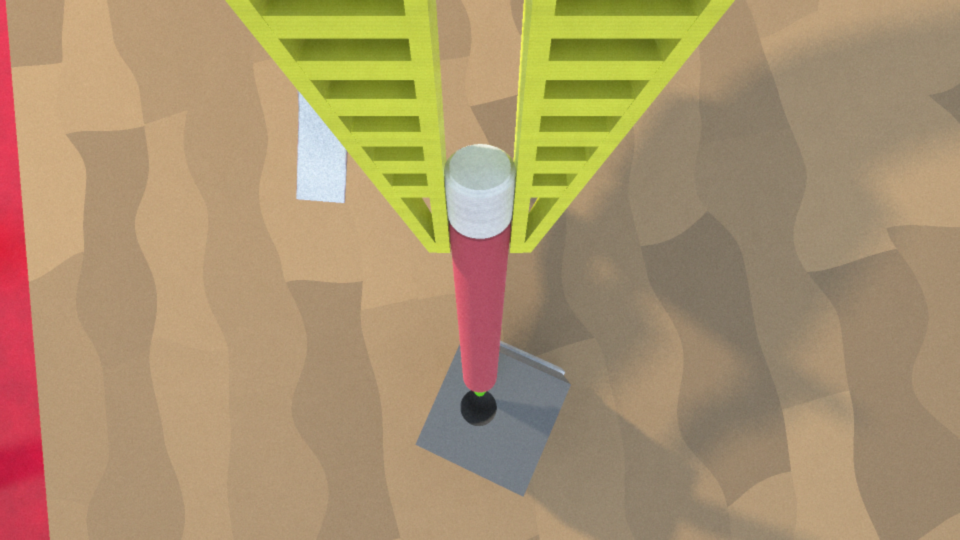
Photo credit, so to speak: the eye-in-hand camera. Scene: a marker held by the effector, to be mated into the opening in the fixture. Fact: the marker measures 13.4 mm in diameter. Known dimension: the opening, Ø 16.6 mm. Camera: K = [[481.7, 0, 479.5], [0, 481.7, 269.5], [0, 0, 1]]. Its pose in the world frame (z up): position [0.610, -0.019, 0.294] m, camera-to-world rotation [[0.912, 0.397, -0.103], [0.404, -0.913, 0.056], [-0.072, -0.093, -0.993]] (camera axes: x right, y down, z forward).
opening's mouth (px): (478, 407)
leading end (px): (480, 396)
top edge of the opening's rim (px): (478, 388)
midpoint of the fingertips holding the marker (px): (480, 242)
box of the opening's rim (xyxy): [460, 388, 496, 426]
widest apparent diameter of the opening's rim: 38 px
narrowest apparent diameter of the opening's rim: 36 px
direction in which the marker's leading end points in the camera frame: [0.00, 0.51, 0.86]
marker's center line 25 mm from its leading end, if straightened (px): (475, 406)
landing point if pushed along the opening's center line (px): (480, 395)

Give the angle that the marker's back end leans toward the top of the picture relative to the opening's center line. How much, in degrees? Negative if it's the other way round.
26

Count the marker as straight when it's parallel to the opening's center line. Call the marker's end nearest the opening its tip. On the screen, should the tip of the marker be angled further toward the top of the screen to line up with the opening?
Yes

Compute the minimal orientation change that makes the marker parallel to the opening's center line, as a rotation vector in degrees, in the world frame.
[25, 7, 0]

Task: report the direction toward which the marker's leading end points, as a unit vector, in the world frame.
[0.12, -0.42, -0.90]

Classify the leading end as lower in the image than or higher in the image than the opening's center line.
higher

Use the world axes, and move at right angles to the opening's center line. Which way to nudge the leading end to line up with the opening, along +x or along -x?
+x

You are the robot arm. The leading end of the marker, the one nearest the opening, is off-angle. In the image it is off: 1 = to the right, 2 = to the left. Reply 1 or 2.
2
